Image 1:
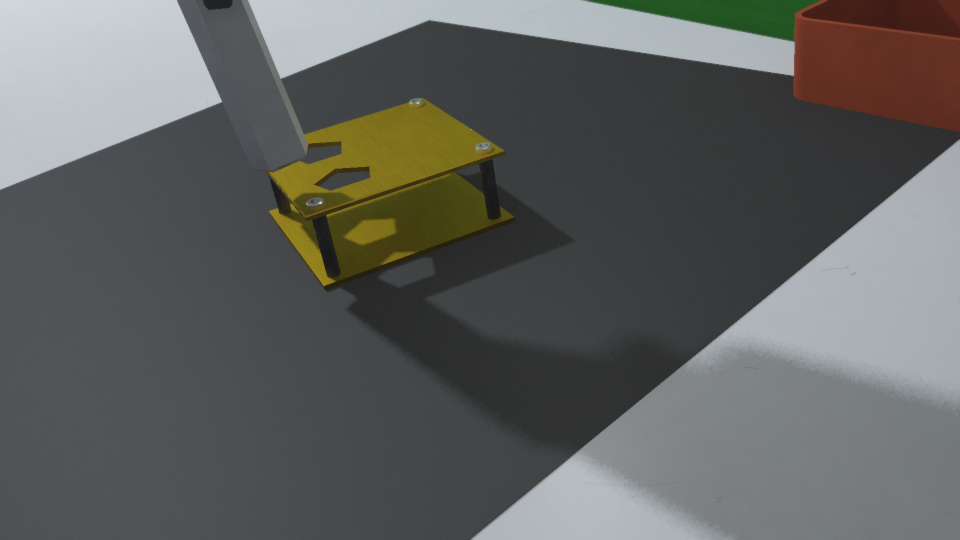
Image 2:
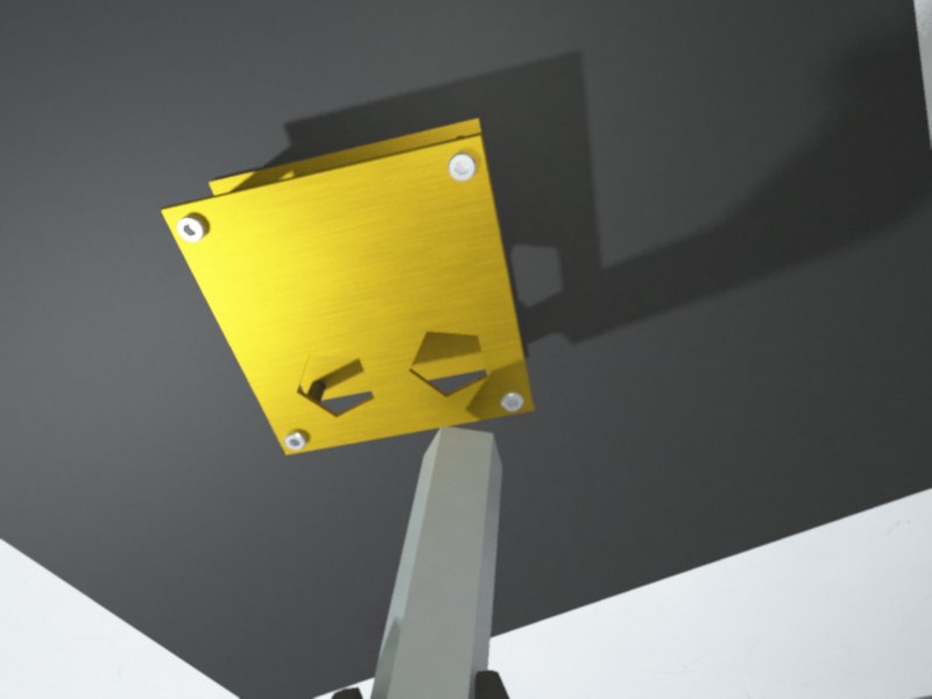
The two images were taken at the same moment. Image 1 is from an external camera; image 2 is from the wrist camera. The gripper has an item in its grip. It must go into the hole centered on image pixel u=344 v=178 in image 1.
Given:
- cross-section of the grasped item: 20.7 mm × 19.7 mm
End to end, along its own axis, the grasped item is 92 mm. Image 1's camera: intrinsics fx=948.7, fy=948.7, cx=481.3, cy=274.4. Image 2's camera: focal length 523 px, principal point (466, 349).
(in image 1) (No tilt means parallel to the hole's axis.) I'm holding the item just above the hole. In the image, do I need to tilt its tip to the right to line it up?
No
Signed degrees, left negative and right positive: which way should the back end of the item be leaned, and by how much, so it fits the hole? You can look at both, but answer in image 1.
+8°
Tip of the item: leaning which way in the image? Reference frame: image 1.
Right
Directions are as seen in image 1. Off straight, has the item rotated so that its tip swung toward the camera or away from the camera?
Toward the camera
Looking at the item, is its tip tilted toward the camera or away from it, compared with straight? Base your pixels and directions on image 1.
toward
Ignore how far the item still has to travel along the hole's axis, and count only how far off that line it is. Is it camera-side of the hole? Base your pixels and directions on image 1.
Yes.
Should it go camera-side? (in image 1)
No.
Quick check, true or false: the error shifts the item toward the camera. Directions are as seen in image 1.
True
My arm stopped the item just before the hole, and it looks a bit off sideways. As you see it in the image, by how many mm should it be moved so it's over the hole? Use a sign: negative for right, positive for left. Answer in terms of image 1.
-18.6 mm
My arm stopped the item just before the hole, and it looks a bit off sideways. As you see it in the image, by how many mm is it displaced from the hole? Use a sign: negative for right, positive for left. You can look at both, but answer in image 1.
+18.6 mm
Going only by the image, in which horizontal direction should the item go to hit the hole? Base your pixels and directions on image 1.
Rightward
